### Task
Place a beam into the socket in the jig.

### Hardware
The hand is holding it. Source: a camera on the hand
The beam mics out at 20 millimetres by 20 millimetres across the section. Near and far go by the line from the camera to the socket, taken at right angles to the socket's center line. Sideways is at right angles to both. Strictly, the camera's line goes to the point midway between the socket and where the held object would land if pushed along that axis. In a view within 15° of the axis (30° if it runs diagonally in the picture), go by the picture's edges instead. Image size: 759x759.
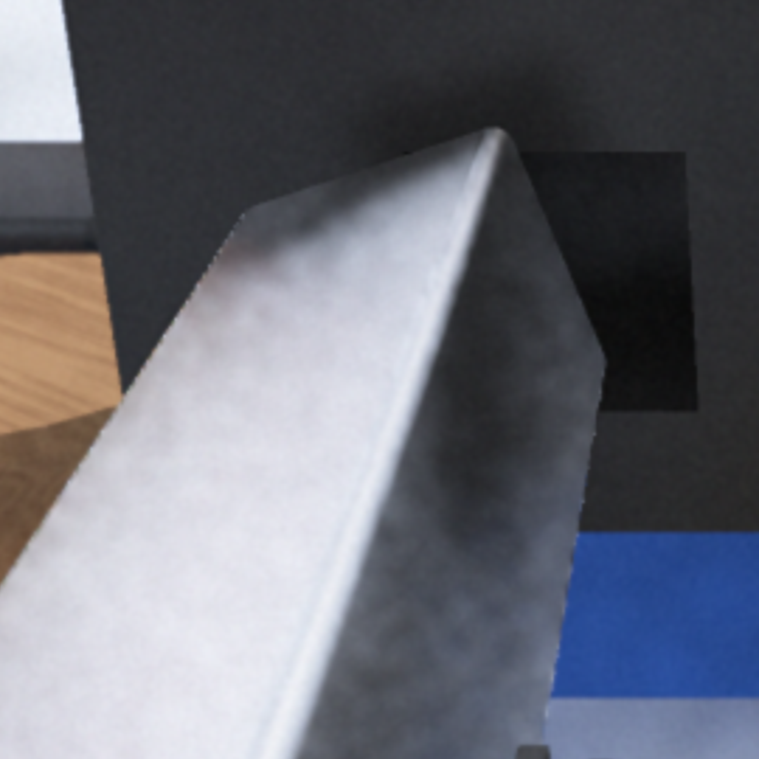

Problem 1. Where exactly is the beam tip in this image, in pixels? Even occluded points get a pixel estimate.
[426, 295]

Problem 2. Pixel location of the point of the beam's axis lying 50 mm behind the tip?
[290, 649]

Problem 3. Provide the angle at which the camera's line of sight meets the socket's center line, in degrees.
23 degrees

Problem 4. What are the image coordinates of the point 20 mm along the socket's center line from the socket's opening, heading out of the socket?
[501, 385]

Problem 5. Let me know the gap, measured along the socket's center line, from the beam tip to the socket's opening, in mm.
11 mm

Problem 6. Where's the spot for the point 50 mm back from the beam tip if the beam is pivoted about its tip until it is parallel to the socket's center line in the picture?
[195, 637]

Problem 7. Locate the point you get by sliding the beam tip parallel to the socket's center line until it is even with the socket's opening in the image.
[461, 243]

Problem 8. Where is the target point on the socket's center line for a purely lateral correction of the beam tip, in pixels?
[525, 339]

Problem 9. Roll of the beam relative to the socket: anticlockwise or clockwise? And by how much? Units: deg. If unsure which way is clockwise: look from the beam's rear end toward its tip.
anticlockwise, 18 degrees

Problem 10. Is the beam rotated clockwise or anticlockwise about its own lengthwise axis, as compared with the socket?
anticlockwise

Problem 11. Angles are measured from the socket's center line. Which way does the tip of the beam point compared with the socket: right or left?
Left

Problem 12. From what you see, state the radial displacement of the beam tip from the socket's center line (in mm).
8 mm
